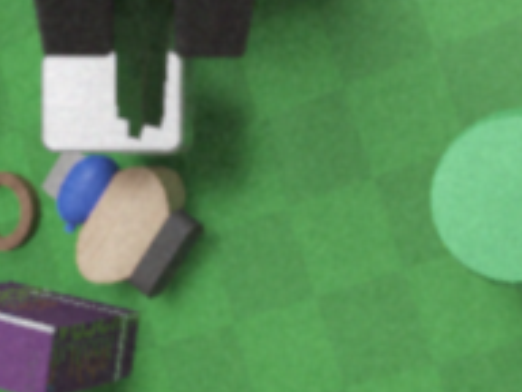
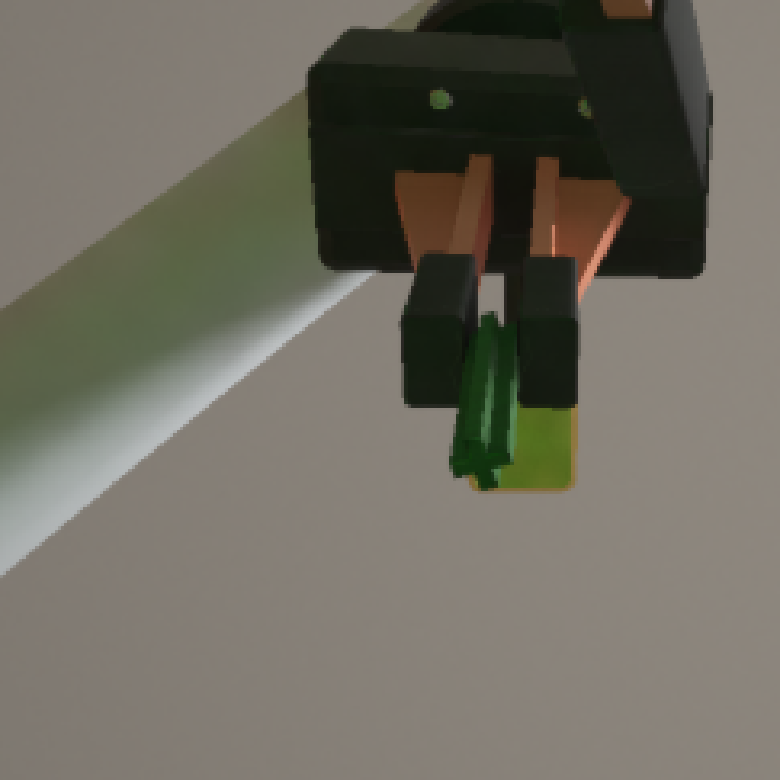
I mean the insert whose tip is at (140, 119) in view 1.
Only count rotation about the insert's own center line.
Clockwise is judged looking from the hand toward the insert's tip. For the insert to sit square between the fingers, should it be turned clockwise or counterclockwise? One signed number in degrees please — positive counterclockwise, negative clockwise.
15.5

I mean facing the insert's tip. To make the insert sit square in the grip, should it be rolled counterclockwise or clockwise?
clockwise
